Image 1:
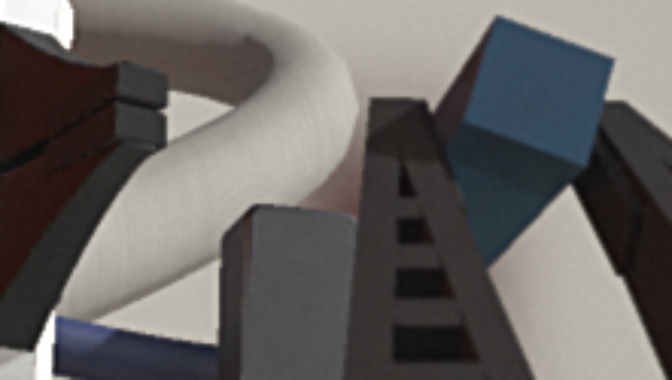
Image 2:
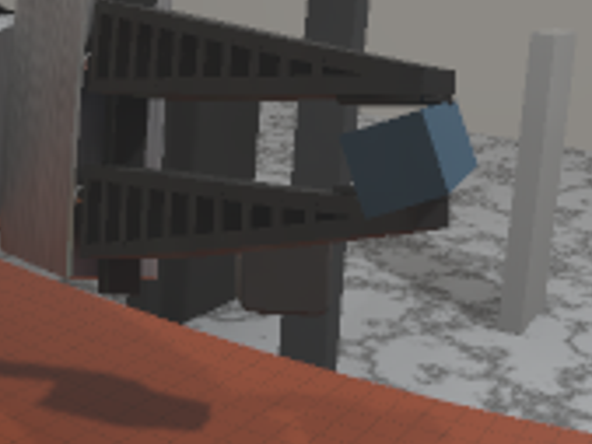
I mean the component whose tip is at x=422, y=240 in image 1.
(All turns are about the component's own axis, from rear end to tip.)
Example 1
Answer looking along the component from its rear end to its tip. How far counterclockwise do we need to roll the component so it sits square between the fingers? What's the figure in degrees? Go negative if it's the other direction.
20
